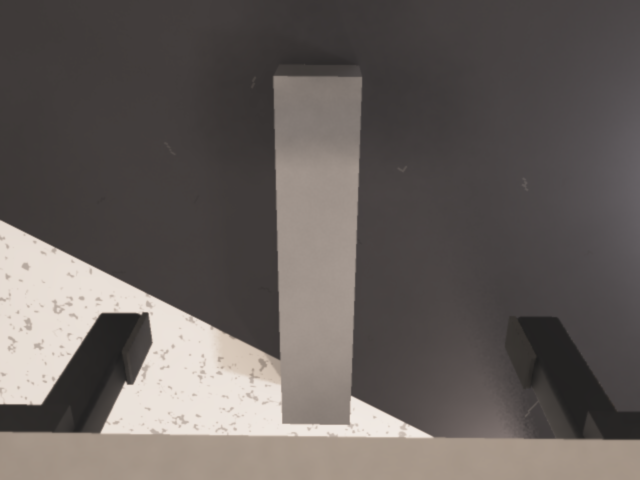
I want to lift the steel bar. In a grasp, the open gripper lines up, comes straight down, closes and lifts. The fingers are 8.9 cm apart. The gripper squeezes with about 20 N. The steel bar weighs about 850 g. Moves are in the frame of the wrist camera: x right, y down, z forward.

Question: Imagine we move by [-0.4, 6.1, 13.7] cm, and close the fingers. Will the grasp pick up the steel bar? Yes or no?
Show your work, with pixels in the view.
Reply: Open fingertips: [222, 413] and [408, 415]
Their height above the table: 0.3 cm
Way in: clear.
Between the pads: nothing. They close 0.8 cm to the side of it.
Answer: No
